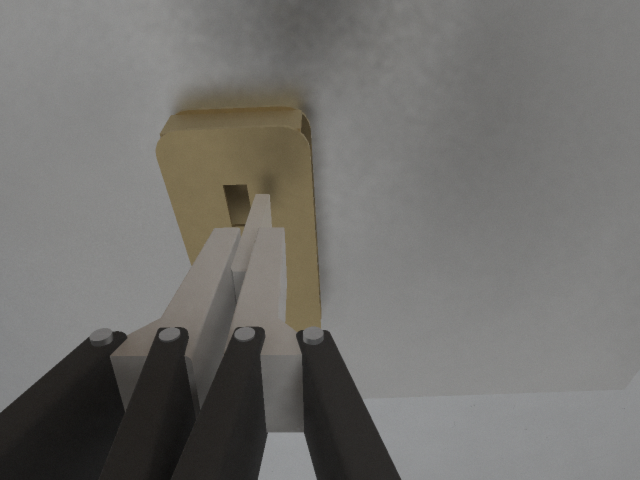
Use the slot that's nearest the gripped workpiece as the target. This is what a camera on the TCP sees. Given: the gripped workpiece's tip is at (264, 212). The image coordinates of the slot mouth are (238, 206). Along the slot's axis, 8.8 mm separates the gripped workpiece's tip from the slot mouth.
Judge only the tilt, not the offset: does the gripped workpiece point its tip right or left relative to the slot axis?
right
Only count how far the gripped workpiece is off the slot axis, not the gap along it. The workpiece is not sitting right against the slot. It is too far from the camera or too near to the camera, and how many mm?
Too near to the camera, by 6 mm.
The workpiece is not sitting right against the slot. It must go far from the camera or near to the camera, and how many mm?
Far from the camera, by 6 mm.
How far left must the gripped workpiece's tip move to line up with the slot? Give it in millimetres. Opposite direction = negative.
+11
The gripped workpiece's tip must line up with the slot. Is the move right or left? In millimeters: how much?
11 mm left
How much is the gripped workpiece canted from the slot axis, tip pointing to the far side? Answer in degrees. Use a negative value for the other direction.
+8
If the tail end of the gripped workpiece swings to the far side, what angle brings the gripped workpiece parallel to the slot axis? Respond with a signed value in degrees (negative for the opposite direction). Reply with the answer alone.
+8
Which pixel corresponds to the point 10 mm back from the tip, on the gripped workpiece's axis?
(261, 224)
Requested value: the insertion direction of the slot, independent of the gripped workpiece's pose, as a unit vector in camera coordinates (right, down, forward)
[-0.01, -0.65, 0.76]
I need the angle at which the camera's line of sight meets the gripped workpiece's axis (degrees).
30
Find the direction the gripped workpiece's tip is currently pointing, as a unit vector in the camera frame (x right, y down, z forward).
[0.02, -0.53, 0.85]
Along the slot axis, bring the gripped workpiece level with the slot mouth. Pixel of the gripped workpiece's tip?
(266, 200)
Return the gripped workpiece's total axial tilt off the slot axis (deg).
8
